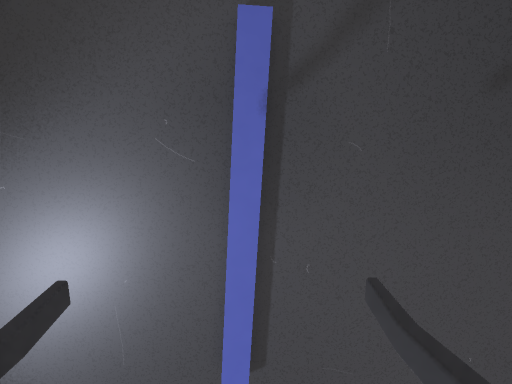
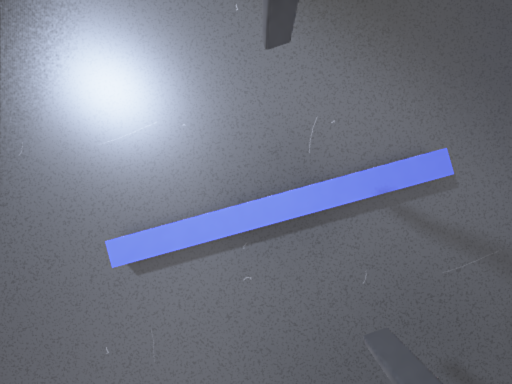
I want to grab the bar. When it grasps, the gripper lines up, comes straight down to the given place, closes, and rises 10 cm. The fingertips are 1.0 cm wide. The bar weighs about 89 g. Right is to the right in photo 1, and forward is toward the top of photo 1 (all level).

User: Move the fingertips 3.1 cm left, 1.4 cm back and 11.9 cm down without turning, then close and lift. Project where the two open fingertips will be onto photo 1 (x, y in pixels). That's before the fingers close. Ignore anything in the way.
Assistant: (106, 222) and (263, 221)

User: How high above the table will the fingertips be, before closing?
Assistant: 0.7 cm

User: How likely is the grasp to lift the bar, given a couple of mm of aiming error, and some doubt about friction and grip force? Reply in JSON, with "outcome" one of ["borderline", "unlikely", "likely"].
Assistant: {"outcome": "likely"}
